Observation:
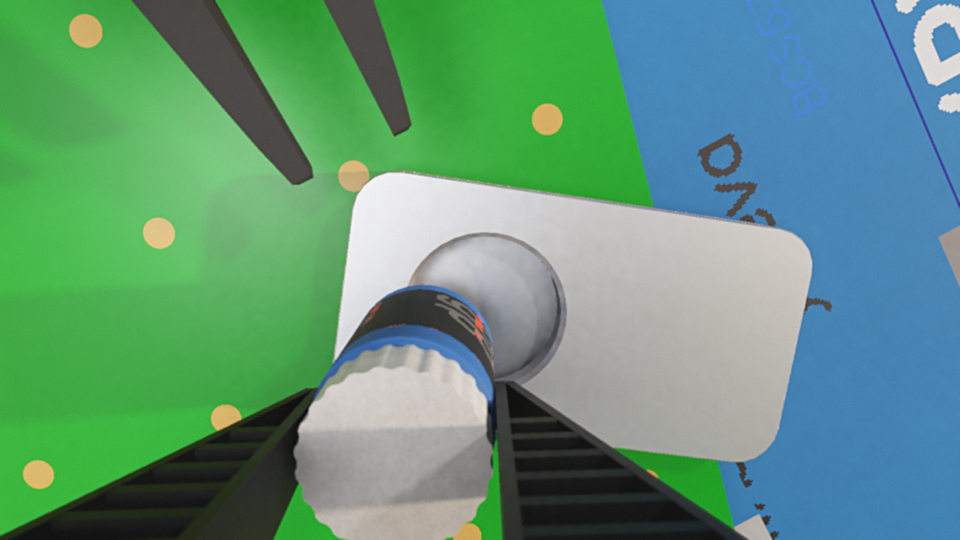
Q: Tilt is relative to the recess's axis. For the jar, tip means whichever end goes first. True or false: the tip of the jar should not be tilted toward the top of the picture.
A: True

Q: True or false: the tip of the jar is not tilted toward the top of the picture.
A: False

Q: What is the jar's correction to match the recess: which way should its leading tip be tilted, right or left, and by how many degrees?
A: Left, 3 degrees

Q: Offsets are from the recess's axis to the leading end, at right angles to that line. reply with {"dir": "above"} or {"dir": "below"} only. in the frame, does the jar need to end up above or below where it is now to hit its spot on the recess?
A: {"dir": "above"}

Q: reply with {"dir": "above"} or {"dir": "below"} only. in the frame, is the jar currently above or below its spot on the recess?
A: {"dir": "below"}

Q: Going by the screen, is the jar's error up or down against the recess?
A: The error is down on the screen.

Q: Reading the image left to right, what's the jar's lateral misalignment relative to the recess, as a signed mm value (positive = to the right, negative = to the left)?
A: -14.1 mm

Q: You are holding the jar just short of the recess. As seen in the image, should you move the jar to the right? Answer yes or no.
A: Yes

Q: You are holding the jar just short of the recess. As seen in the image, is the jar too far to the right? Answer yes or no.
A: No
